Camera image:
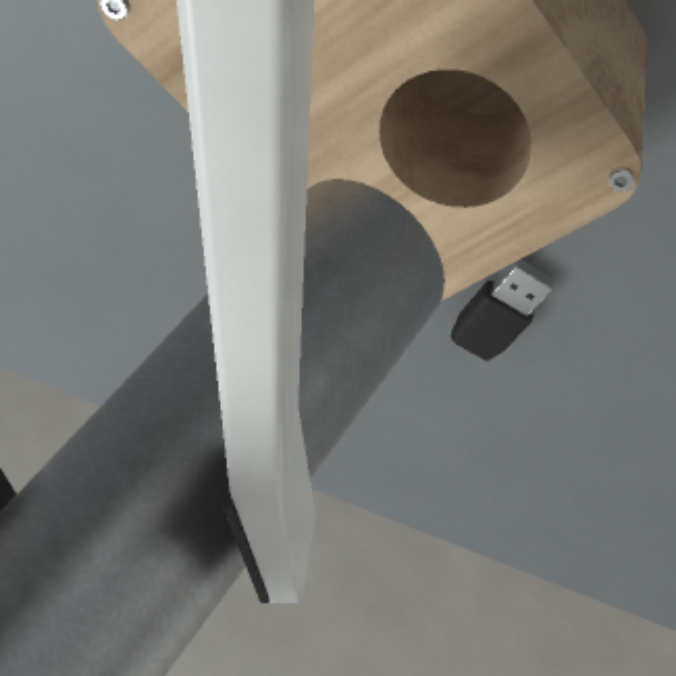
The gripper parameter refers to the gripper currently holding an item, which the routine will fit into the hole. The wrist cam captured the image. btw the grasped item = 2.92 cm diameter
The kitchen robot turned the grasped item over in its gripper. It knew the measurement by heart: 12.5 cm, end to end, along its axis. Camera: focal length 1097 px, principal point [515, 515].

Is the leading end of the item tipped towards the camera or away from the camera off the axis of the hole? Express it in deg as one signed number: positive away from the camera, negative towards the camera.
-5.6

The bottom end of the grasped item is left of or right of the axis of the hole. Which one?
left

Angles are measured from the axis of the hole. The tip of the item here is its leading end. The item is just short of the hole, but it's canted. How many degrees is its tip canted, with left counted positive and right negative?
-17.1°

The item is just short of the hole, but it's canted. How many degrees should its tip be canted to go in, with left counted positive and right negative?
+17.1°

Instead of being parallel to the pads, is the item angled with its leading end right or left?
right

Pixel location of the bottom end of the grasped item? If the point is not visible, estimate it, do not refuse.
[373, 248]

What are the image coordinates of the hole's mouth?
[455, 142]

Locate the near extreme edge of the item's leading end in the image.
[384, 193]

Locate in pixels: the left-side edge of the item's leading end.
[309, 213]

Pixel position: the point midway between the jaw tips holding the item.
[141, 559]

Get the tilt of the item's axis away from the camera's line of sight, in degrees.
47.9°

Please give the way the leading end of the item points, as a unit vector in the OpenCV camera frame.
[0.40, -0.71, 0.57]

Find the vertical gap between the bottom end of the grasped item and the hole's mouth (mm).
37.1 mm

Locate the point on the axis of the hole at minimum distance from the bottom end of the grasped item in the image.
[426, 261]

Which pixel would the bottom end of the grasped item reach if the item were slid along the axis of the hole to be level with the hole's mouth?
[408, 130]
